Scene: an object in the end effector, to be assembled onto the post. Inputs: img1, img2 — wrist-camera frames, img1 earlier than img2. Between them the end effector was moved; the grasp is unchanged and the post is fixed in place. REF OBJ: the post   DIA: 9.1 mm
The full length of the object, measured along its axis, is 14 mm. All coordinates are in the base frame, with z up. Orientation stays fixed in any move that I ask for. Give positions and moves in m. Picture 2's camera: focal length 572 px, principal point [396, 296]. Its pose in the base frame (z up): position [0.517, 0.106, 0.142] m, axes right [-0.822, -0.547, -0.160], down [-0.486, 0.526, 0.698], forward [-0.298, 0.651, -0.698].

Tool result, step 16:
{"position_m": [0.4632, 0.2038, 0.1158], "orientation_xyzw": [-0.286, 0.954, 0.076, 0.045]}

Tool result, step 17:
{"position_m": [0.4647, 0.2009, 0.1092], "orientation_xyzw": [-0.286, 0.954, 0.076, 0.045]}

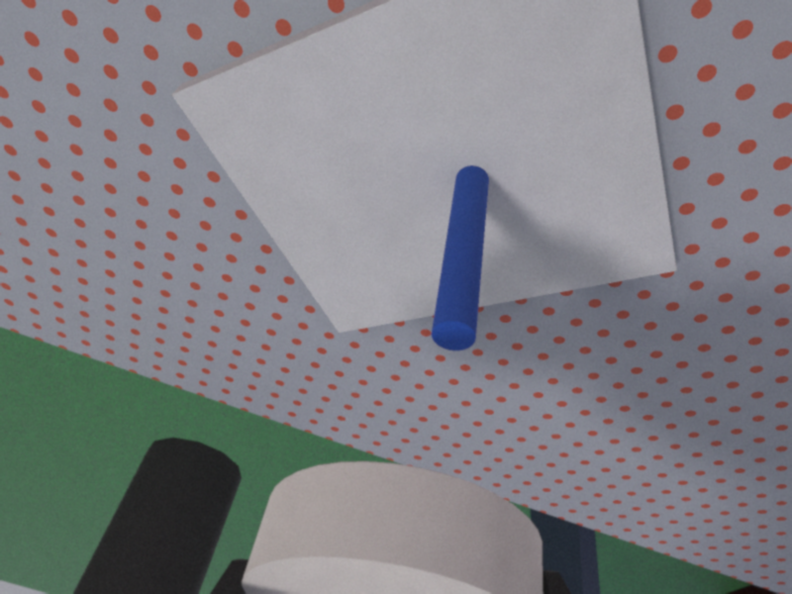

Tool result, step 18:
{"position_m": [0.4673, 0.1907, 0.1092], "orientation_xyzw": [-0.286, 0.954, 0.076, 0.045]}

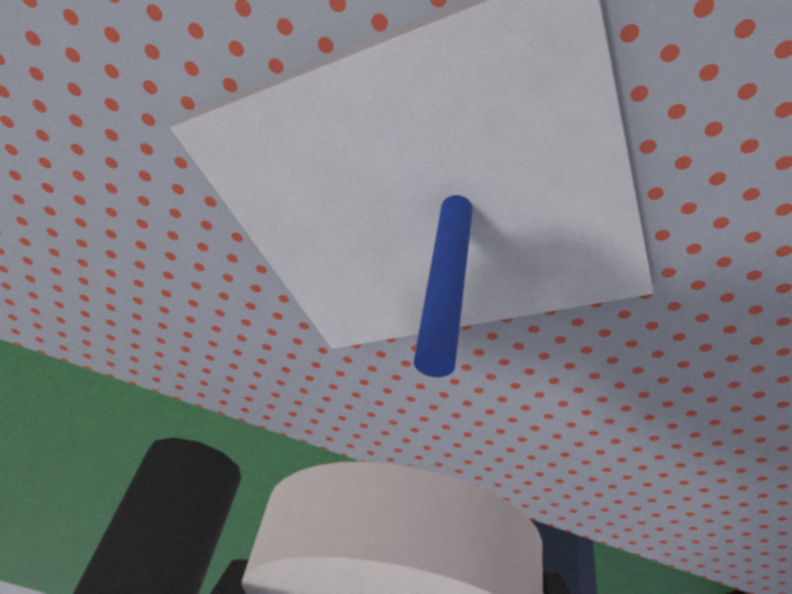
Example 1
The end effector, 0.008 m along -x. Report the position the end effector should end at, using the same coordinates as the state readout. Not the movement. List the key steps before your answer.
Now at [0.4673, 0.1907, 0.1092]
Move by [-0.0080, 0.0000, 0.0000]
x: 0.4673 - 0.0080 = 0.4593
y: 0.1907 + 0.0000 = 0.1907
z: 0.1092 + 0.0000 = 0.1092
So: [0.4593, 0.1907, 0.1092]
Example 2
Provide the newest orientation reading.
[-0.286, 0.954, 0.076, 0.045]
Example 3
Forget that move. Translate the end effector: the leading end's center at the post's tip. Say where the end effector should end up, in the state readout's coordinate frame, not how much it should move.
[0.4658, 0.1906, 0.0719]
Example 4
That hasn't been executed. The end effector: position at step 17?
[0.4647, 0.2009, 0.1092]
